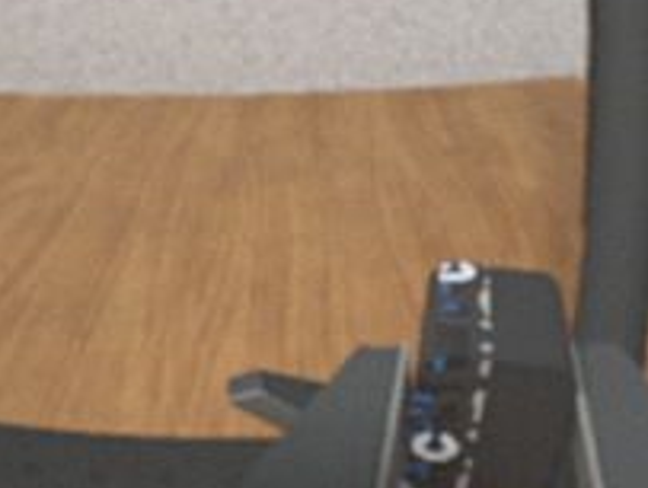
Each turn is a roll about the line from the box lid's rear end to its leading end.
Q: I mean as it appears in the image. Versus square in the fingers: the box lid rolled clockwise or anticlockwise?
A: Clockwise

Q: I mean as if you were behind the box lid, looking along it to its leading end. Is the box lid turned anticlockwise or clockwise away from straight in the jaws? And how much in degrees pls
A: Clockwise, 7.9°

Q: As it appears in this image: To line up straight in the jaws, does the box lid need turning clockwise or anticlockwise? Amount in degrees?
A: Anticlockwise, 7.9°

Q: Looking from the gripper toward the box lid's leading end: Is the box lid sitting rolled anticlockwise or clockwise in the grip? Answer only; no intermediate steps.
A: Clockwise
